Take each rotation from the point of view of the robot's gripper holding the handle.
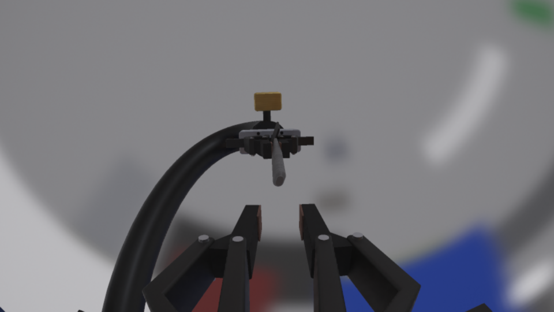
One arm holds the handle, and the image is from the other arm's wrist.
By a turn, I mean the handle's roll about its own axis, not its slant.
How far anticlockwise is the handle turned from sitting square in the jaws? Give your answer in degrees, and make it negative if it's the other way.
19
